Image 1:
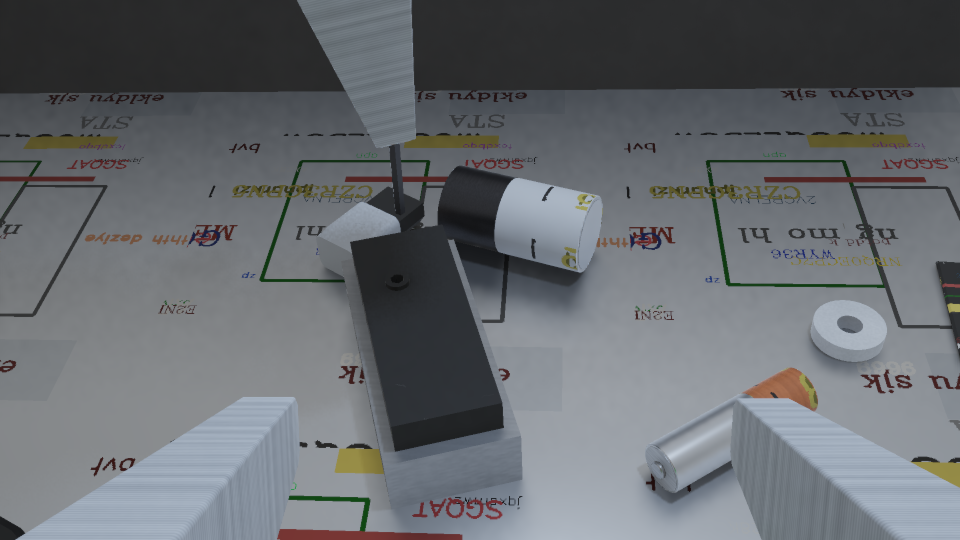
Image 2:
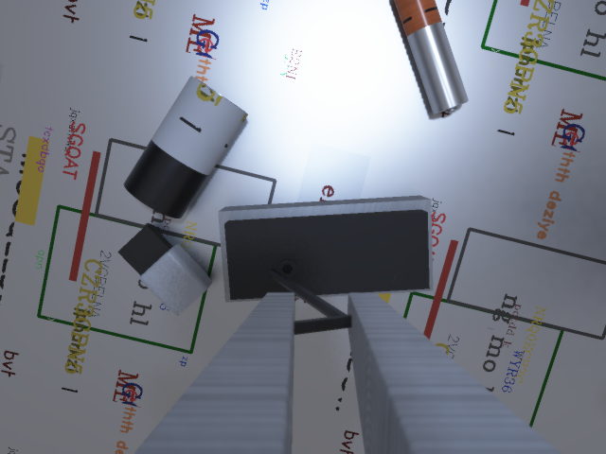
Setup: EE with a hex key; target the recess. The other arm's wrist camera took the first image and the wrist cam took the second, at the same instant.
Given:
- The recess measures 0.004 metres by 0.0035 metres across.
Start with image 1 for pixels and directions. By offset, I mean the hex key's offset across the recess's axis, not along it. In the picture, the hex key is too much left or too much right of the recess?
Too much right
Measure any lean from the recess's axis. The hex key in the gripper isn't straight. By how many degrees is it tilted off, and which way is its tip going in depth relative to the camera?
22°, tip away from the camera
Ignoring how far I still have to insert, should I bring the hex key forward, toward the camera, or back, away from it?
I should bring it forward.
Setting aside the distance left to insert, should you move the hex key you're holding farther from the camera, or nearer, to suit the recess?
Nearer
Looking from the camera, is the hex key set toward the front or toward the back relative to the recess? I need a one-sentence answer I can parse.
It is set toward the back.
